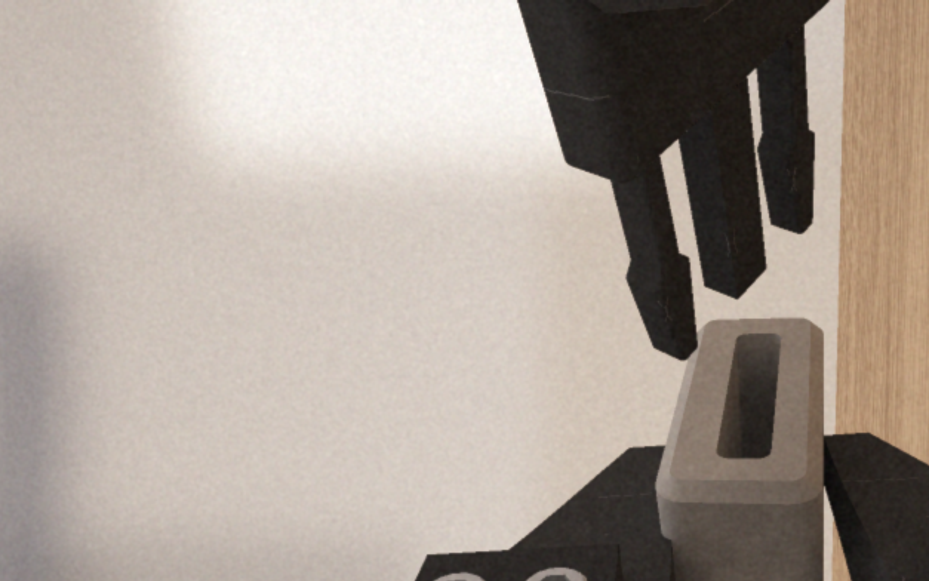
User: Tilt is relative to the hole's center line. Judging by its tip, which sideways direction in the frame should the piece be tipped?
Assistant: Left

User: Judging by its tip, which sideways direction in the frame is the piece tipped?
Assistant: Right

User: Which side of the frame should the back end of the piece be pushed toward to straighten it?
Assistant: Right

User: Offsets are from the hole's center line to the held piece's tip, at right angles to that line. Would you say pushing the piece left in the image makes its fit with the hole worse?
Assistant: Yes

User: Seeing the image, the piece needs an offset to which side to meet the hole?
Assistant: The right

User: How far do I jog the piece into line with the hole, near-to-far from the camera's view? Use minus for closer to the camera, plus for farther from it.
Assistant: +3.2 mm

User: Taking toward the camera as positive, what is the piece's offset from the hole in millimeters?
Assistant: 3.2 mm

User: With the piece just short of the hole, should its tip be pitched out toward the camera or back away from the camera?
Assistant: Out toward the camera

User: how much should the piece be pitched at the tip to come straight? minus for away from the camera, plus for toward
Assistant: +18°

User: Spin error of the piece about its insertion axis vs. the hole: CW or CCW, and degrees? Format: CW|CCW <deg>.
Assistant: CW 32
